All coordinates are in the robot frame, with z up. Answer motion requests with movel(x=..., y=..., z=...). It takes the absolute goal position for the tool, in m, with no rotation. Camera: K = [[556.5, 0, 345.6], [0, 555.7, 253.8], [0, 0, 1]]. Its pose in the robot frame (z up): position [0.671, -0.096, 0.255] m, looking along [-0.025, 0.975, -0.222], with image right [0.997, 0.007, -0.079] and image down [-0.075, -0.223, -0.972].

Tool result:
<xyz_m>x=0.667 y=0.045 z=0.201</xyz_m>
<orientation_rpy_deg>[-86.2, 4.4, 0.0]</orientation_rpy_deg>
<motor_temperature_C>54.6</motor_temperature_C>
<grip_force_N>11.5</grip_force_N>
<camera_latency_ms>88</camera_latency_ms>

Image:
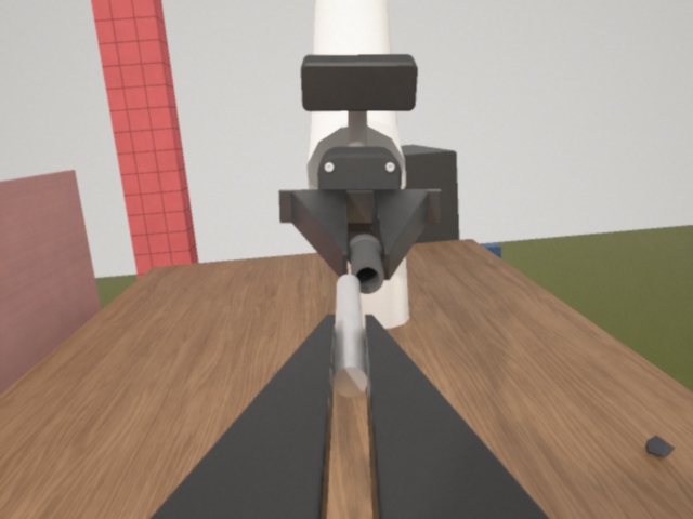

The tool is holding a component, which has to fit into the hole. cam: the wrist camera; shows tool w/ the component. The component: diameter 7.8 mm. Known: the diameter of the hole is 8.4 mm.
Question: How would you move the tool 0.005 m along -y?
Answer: movel(x=0.667, y=0.040, z=0.201)

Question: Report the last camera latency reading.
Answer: 88 ms

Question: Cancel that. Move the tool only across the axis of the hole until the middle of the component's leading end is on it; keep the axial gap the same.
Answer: movel(x=0.674, y=0.045, z=0.201)
